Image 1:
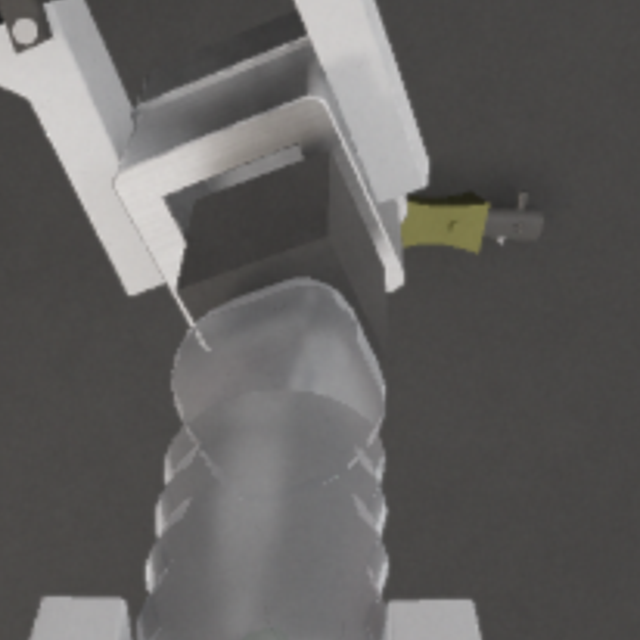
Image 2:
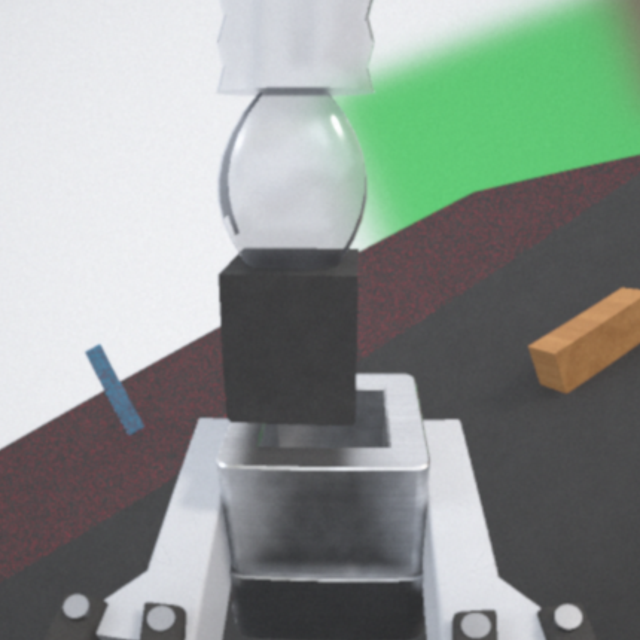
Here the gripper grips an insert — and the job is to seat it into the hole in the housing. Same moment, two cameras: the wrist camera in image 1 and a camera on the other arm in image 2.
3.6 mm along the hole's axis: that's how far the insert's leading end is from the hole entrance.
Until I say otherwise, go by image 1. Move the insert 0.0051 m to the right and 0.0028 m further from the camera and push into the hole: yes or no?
No. That move goes the wrong way. Tilt the insert's tail end 3° nearer to the camera, pivoting on its tip. Shift the insert 0.0051 m to the left and 0.0028 m further from the camera. Then push it straight in.
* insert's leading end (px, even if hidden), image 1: [291, 230]
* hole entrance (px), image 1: [260, 232]
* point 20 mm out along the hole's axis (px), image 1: [251, 291]
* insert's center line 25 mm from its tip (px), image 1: [284, 315]
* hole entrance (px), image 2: [326, 414]
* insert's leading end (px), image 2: [297, 398]
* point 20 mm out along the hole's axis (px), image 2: [324, 322]
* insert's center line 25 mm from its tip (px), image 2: [294, 277]
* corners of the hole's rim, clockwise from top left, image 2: [275, 387], [383, 387], [388, 446], [259, 445]
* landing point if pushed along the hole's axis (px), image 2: [297, 413]
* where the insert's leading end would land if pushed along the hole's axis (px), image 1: [292, 220]

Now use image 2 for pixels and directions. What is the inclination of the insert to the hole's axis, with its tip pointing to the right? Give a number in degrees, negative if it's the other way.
-1

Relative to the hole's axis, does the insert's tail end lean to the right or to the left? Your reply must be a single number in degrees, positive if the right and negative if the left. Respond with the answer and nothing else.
1
